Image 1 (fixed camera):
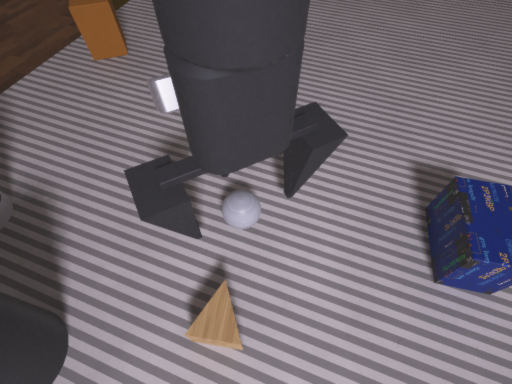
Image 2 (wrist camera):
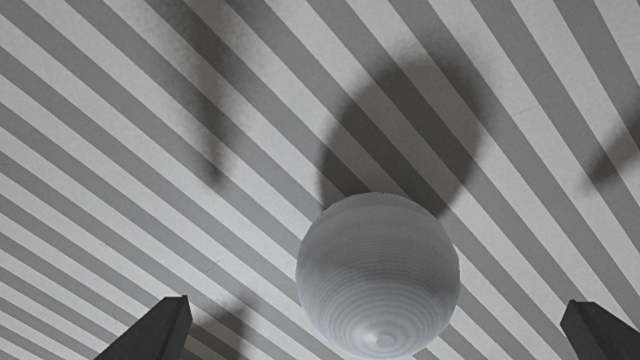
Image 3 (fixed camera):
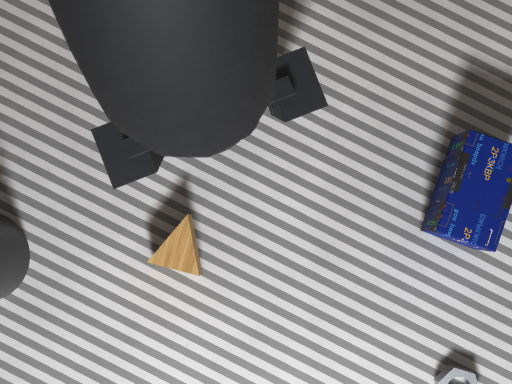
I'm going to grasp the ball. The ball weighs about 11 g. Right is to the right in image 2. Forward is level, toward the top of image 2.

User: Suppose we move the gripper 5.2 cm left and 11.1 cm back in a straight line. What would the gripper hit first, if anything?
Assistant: The triangular block
